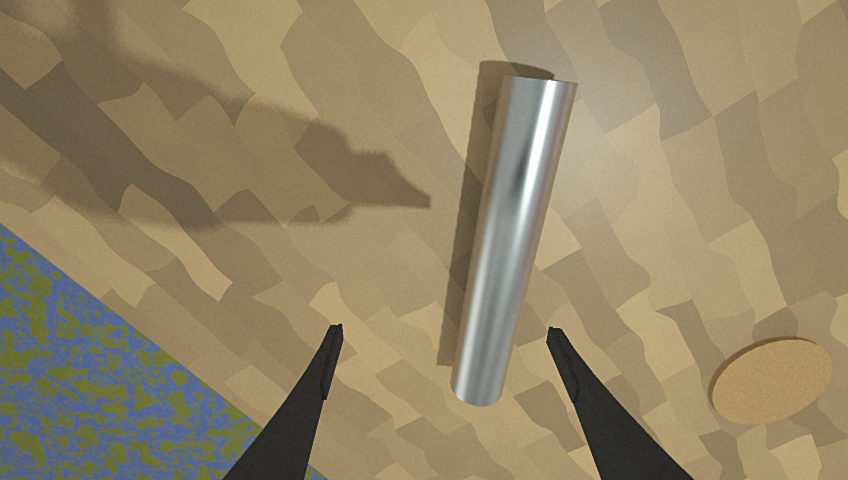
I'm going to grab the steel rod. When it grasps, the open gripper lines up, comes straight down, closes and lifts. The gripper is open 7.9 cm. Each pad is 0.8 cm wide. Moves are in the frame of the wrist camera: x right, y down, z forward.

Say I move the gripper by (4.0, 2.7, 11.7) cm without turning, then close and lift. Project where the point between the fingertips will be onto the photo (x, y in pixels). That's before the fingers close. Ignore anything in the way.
(494, 331)

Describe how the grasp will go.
It swings in the fingers, since they grip too far from its center of mass.

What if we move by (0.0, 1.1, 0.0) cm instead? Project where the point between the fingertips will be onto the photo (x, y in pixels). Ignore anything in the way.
(445, 361)

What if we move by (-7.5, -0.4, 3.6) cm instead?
(283, 306)

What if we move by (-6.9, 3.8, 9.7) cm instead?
(327, 356)

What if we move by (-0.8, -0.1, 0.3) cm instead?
(425, 327)

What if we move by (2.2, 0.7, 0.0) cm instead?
(501, 351)

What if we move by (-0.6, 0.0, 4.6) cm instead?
(427, 311)

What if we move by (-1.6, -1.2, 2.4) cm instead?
(407, 292)

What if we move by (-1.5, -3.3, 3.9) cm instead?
(409, 245)
